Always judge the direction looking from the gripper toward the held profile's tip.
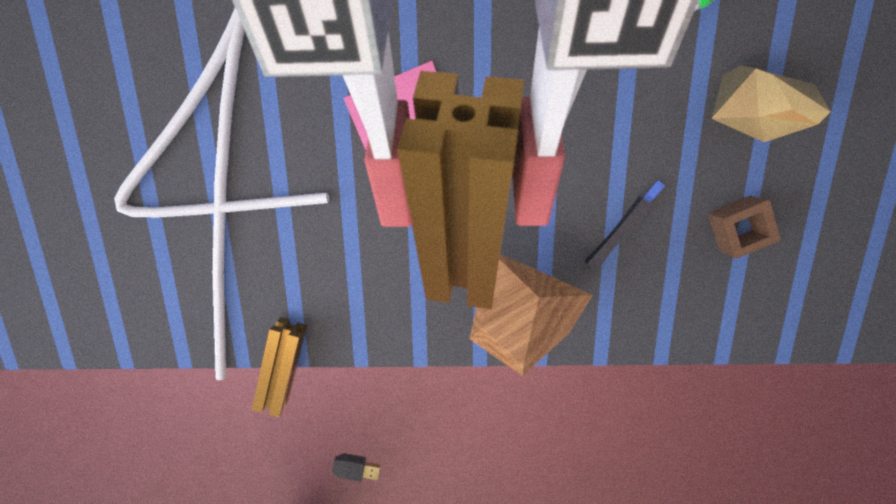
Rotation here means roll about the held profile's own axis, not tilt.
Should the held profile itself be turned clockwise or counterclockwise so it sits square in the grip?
counterclockwise
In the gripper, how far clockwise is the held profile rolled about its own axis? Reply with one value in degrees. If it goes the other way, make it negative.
9
